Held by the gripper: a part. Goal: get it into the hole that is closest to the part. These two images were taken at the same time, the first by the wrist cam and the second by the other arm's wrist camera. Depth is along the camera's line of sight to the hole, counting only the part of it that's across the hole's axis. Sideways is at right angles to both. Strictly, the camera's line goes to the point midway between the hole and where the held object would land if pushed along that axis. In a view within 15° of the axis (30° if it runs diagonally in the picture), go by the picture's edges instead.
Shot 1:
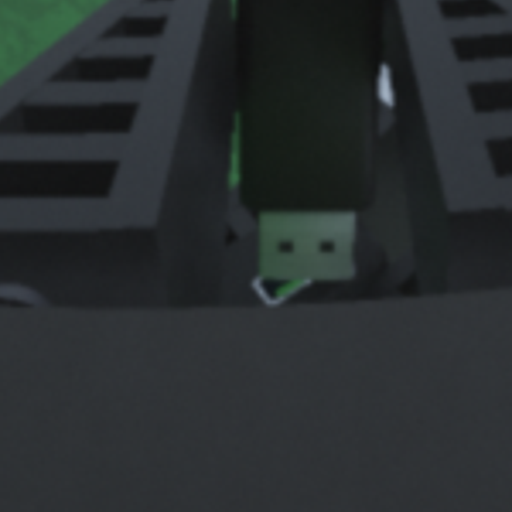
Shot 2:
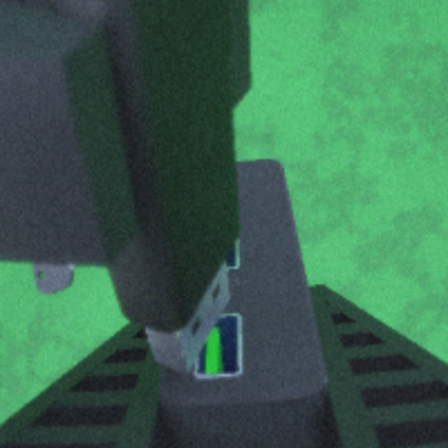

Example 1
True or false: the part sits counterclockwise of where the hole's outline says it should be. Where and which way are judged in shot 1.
False.
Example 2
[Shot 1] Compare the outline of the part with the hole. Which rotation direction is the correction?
Counterclockwise
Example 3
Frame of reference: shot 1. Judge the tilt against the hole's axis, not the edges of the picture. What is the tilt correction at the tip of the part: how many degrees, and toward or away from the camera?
4.2° away from the camera
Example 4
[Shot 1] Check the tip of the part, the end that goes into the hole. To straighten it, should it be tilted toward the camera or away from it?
Away from it
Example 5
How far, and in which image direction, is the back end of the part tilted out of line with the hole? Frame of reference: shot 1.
22.9° to the right
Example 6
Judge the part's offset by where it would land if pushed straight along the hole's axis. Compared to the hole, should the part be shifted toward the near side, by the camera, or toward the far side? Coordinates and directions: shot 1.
Toward the far side, 3 mm.
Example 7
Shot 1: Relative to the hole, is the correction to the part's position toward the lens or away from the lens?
Away from the lens
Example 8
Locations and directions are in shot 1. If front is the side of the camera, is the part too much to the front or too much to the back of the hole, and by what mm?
Too much to the front, 3 mm.
